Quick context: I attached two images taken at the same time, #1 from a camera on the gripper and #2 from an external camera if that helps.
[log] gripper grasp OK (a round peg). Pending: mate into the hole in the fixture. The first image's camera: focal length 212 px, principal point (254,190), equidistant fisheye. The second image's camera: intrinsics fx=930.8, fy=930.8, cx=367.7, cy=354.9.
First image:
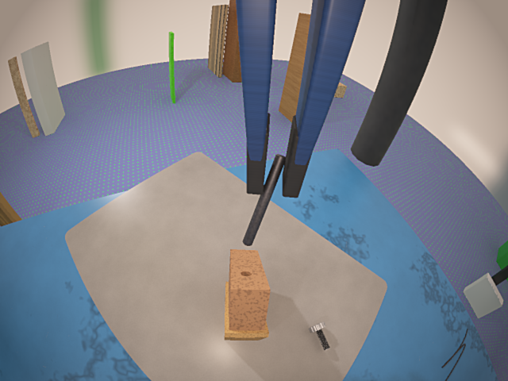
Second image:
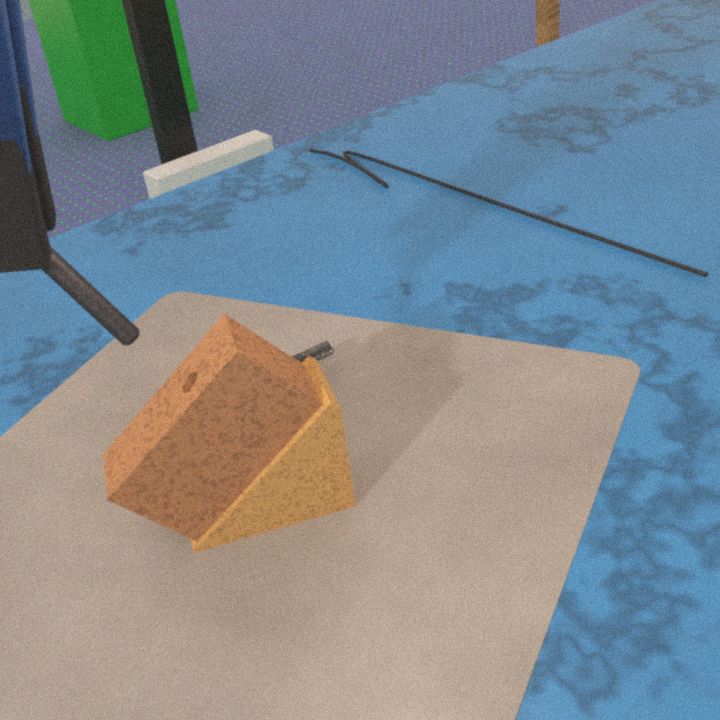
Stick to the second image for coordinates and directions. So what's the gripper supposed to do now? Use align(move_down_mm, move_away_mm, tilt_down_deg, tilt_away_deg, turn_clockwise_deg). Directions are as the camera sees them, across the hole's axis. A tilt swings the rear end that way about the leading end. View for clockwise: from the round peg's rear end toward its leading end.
align(2.5, 2.6, 13, -11, 0)
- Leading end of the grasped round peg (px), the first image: (246,244)
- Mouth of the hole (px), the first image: (246,273)
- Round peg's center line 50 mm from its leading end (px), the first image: (278,164)
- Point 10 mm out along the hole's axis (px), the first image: (247,259)
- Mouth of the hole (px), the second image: (189,382)
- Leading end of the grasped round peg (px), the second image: (134,339)
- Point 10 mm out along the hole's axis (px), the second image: (161,365)
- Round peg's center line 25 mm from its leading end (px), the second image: (64,275)
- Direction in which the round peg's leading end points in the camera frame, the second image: [0.65, 0.68, 0.34]
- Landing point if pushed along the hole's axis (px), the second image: (197,376)
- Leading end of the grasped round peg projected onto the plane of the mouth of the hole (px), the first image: (244,275)

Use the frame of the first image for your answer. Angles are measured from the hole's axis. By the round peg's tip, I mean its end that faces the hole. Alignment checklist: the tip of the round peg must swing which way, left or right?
right
